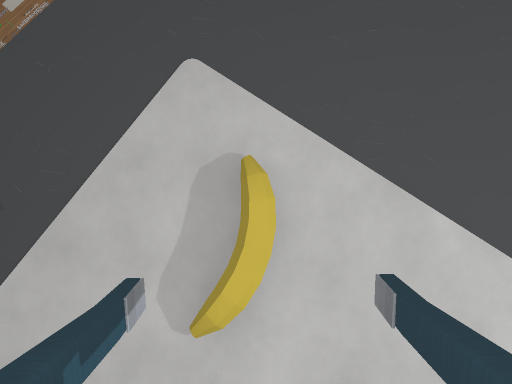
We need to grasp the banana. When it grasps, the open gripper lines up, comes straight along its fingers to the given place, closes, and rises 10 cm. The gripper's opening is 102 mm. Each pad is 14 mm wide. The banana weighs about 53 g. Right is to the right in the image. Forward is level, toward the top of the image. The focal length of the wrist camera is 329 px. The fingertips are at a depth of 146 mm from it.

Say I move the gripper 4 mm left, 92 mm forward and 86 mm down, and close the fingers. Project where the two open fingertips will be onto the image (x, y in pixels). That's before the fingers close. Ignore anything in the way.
[187, 154] and [321, 152]

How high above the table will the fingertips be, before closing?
26 mm

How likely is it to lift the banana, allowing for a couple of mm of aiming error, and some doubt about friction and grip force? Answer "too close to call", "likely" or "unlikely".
unlikely
